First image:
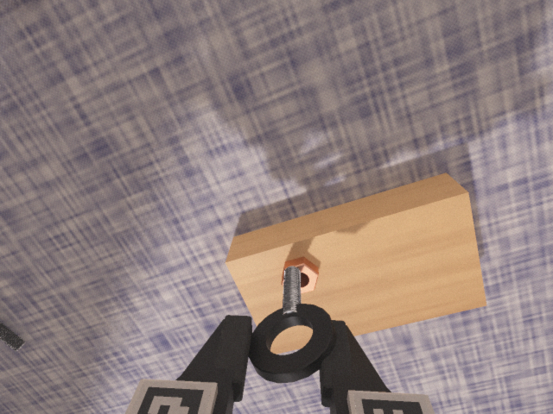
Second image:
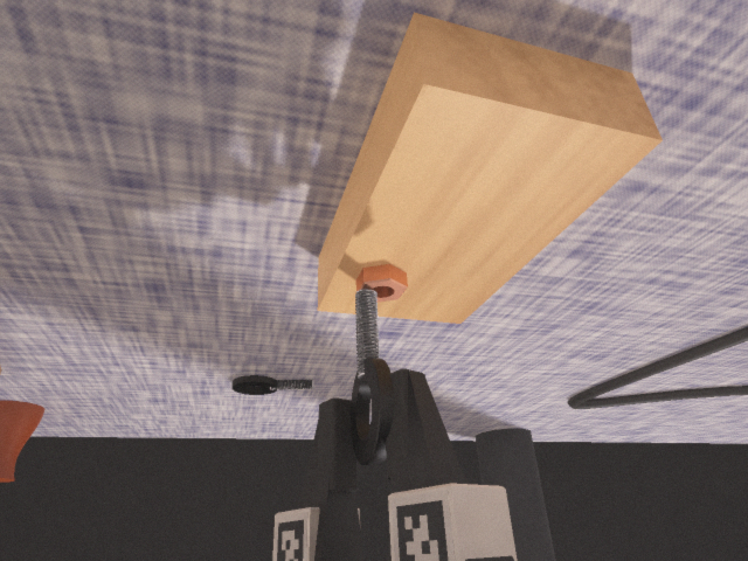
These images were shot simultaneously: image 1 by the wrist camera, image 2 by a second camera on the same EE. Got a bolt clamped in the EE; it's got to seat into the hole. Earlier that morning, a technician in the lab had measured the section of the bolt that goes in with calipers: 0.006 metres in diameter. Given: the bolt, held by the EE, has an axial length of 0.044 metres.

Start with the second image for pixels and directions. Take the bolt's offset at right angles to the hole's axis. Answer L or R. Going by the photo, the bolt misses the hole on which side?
L
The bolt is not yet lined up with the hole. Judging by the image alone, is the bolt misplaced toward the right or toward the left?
Toward the left
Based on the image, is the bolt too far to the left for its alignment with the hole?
Yes
